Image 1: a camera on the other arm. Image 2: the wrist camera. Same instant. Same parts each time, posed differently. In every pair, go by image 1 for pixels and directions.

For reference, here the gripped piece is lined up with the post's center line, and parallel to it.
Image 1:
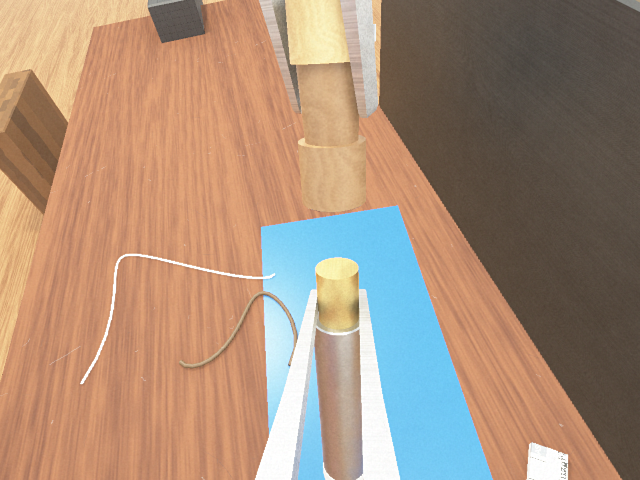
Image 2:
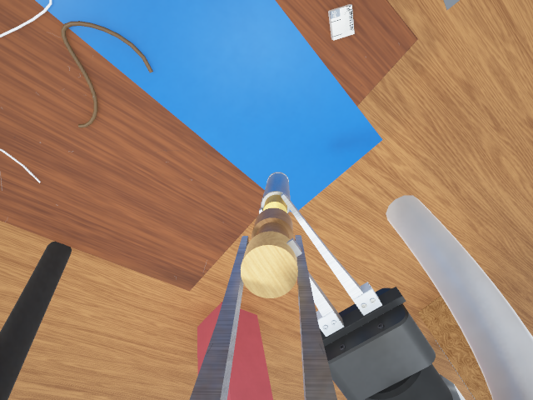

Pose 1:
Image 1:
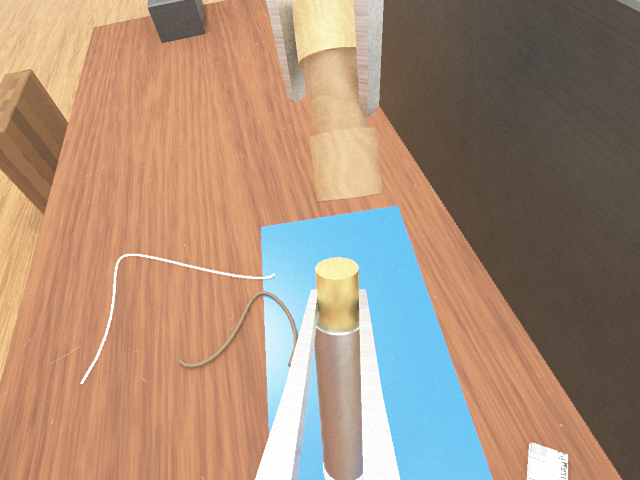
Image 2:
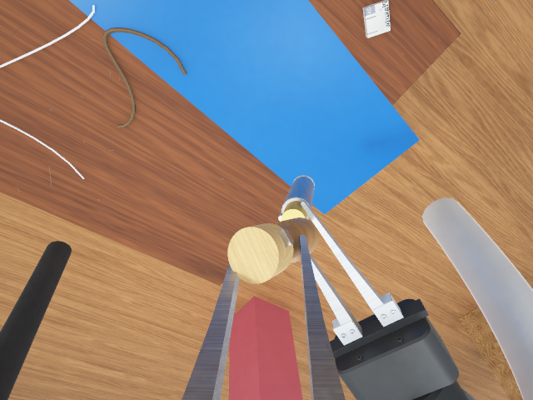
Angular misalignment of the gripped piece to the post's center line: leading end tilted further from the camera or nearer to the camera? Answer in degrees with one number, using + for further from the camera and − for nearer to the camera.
-18
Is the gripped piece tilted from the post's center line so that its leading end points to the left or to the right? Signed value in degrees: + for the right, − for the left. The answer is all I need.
5
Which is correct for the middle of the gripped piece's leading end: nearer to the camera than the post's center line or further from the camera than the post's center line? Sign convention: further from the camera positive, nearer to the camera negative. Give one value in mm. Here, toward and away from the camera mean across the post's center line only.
-4.3
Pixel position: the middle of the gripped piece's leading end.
[349, 197]
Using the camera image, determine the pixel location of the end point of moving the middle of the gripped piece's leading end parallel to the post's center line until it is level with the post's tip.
[351, 272]
